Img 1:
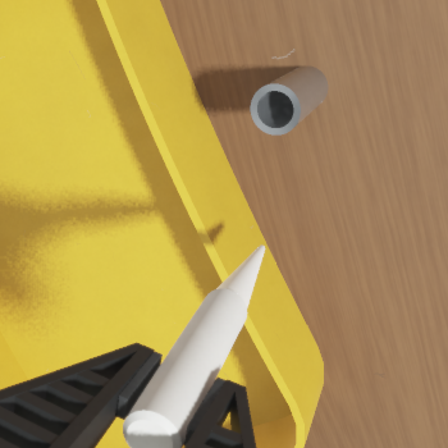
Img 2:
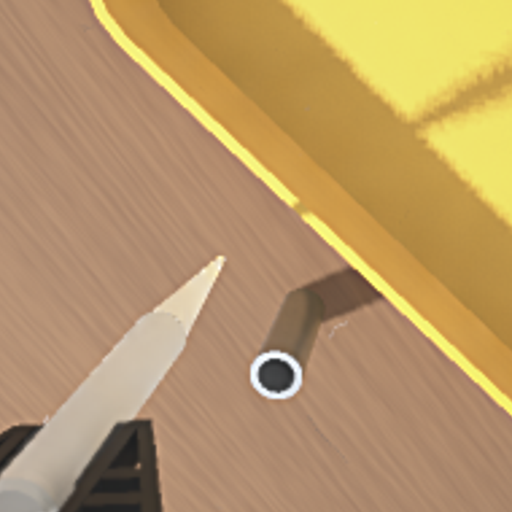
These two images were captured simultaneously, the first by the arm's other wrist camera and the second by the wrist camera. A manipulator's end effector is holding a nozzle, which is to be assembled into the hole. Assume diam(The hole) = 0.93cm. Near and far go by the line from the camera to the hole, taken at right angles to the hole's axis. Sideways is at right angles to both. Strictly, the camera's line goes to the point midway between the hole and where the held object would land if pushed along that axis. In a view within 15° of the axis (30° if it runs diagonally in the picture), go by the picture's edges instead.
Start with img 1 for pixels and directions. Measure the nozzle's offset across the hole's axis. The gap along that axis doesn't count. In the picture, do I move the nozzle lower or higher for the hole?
Move it higher in the picture.
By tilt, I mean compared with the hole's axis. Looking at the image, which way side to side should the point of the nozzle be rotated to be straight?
Right
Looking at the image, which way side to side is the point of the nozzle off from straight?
Left
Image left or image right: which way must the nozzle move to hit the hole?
Image right
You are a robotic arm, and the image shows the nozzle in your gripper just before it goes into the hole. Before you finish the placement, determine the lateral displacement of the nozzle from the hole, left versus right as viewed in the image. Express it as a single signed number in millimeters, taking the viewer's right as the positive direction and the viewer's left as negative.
-4.1 mm
